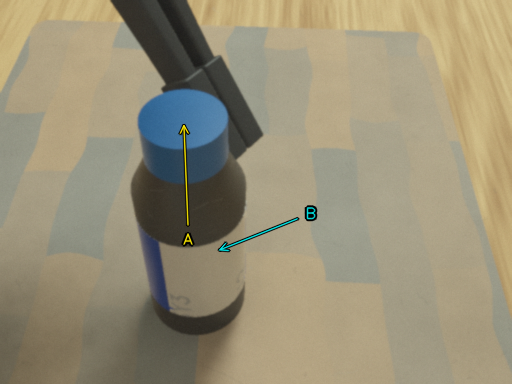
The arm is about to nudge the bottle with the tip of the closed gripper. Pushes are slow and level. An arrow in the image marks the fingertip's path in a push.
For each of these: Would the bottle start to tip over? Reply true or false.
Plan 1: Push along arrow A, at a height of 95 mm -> true
